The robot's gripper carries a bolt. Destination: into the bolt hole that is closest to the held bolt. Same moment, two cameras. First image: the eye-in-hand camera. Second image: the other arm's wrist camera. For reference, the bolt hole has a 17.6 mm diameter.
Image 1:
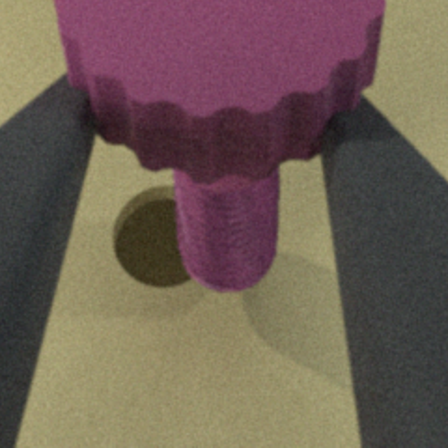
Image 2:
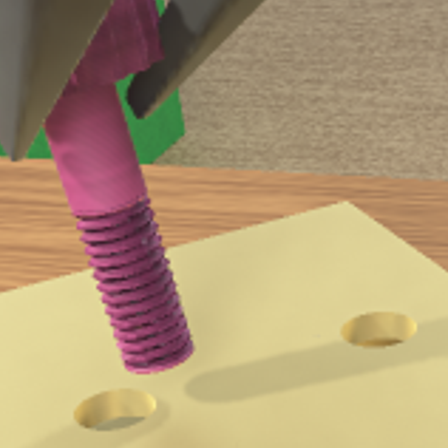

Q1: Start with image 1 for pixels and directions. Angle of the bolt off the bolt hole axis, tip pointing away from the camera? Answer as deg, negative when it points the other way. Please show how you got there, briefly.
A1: Tip at [228, 247]
50 mm back along its center line: [223, 77]
If it were straight, that would be at [239, 125]
The difference has a component of 49.9 px farther from the camera
At about 7.3 px/mm, that's 49.9 / 7.3 = 6.8 mm
Its upper end leans asin(6.8 / 50) = 8° that way, so its tip points closer to the camera
So: -8
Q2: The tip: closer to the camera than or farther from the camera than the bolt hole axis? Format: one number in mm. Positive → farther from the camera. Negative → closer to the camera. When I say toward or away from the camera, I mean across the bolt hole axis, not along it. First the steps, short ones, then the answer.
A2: Image 1: tip at [228, 247], bolt hole at [164, 235]
Image 2: tip at [160, 358], bolt hole at [114, 409]
Let g be the gap along the axis, d the offset away from image 1's camera, and s the offset to the right in image 1
s ≈ 10.6 mm
In image 1 it looks -2.8 mm out along the axis: 0.3 g + 0.95 d - 0.08 s = -2.8
In image 2 it looks 8.6 mm out along the axis: 0.88 g + 0.4 d + 0.25 s = 8.6
Solving: g = 9.0 mm, d = -4.9 mm
So: -4.9
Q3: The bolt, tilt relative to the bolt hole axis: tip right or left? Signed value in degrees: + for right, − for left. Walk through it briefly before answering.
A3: Tip at [228, 247]
50 mm back along its center line: [223, 77]
If it were straight, that would be at [239, 125]
The difference has a component of 14.8 px left
At about 7.88 px/mm, that's 14.8 / 7.88 = 1.9 mm
Its upper end leans asin(1.9 / 50) = 2° that way, so its tip points right
So: 2
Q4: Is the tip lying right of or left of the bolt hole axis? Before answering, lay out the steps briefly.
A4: Tip at [228, 247], bolt hole at [164, 235]
Gap along the axis ≈ 9.0 mm
Pushed straight in, it lands at [227, 263]
Its miss has a component of 62.9 px right
Scale that way ≈ 5.94 px/mm
Offset = 62.9 / 5.94 = 10.6 mm
So: Right
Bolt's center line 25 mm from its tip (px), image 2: [123, 243]
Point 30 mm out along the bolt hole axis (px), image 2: [84, 276]
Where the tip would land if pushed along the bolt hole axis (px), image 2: [167, 396]
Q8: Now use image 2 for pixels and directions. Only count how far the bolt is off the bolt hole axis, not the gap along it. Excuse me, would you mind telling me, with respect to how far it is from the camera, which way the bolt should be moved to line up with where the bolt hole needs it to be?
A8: Nearer the camera
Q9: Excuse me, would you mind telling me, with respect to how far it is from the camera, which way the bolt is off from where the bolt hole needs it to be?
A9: Too far from the camera
